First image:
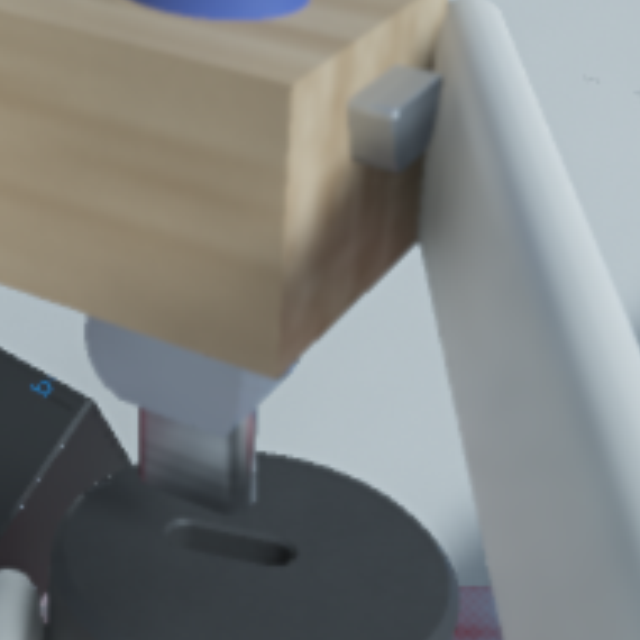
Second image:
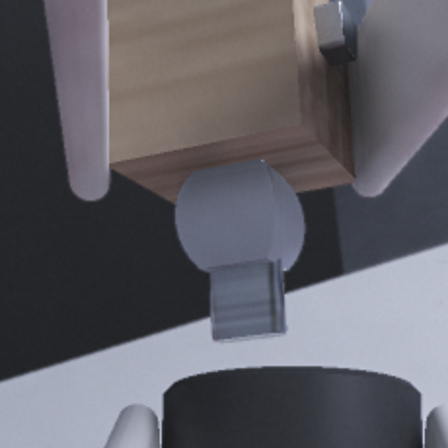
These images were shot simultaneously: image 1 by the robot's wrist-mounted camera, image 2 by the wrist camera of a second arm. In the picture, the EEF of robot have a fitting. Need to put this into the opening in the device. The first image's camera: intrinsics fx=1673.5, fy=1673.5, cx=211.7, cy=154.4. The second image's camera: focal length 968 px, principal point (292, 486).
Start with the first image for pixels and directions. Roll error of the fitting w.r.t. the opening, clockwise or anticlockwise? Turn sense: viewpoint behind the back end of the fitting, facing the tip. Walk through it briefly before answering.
Across its tip, its midline runs from (144, 469) to (247, 509)
Matched to the opening, that would run from (136, 480) to (254, 497)
So it's rolled about 20° clockwise
Answer: clockwise

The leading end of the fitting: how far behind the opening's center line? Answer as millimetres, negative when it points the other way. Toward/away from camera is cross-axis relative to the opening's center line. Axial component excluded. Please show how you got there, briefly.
The first image: tip at (194, 489), opening at (230, 541)
The second image: tip at (249, 338), opening at (273, 392)
Let g be the gap along the axis, d the offset away from the first image's camera, and s the offset to the right in the first image
s ≈ -3.6 mm
In the first image it looks 3.9 mm out along the axis: 0.82 g + 0.57 d + 0.01 s = 3.9
In the second image it looks 7.4 mm out along the axis: 0.98 g - 0.18 d - 0.02 s = 7.4
Solving: g = 6.9 mm, d = -3.0 mm
Answer: -3.0

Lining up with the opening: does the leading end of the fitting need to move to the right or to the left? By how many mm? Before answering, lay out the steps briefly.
Tip at (194, 489), opening at (230, 541)
Gap along the axis ≈ 6.9 mm
Pushed straight in, it lands at (186, 556)
Its miss has a component of 41.7 px to the left
Scale that way ≈ 11.53 px/mm
Offset = 41.7 / 11.53 = 3.6 mm
Answer: right, 3.6 mm

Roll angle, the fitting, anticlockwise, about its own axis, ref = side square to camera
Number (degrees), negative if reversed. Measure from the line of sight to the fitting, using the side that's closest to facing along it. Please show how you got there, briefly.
Across its tip, its midline runs from (144, 469) to (247, 509)
Square to the camera, that would run from (134, 487) to (255, 490)
So it's rolled about 30° clockwise
Answer: -30

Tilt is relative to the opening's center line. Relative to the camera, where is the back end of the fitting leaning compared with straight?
Toward the camera

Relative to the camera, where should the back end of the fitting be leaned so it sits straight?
Away from the camera

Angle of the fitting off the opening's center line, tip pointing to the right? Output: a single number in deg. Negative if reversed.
4

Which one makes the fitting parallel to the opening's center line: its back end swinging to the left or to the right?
right

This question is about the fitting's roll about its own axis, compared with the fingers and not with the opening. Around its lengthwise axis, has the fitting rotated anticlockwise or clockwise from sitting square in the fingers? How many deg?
clockwise, 30°
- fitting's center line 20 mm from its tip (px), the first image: (201, 283)
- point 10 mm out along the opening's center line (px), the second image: (273, 322)
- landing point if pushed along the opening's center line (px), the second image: (249, 387)

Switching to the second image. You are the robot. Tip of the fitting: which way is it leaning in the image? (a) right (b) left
a

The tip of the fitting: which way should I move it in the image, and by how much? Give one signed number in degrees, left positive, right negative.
4°

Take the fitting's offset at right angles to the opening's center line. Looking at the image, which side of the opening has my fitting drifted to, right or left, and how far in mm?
Left, 3.4 mm

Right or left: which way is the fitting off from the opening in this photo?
It's off to the left.
